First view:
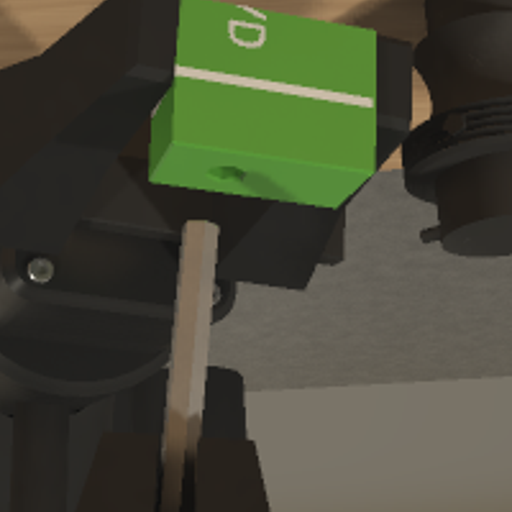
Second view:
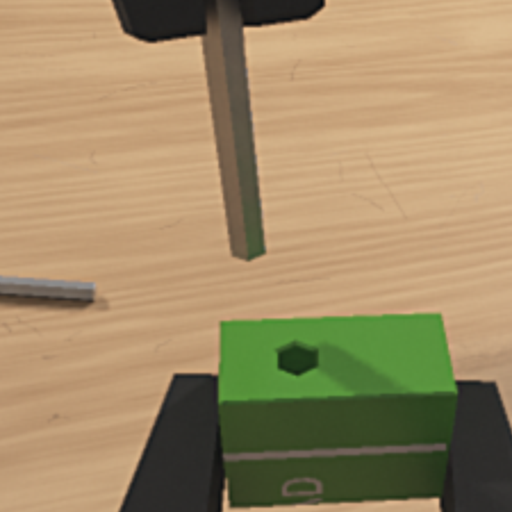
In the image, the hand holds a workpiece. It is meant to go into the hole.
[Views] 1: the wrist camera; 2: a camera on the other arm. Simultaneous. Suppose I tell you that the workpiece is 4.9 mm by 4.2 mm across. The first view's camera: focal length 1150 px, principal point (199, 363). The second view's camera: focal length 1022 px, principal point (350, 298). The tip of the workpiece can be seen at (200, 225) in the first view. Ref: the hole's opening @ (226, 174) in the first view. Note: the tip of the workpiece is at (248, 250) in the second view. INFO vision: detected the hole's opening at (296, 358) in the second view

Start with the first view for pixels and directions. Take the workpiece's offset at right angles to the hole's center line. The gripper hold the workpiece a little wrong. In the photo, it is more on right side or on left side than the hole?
Left side
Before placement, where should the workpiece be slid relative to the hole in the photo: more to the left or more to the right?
It should be slid more to the right.
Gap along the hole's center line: 11.1 mm
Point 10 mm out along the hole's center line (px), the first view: (223, 242)
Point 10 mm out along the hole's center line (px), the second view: (295, 300)
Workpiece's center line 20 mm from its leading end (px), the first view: (187, 375)
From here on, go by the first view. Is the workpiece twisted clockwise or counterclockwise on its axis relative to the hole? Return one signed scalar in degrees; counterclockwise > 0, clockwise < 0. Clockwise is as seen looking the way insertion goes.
1
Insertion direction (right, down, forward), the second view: [-0.02, 0.72, 0.70]
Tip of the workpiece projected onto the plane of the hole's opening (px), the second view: (252, 314)
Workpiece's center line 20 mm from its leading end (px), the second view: (232, 114)
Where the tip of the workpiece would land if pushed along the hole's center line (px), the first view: (204, 145)
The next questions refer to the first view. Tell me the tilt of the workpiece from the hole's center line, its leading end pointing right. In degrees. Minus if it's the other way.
3
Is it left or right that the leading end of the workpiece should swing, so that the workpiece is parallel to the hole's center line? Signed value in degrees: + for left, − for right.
3
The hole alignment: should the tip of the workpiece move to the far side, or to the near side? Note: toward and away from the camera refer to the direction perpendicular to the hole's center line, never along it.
Far side
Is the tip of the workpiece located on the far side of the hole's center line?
No
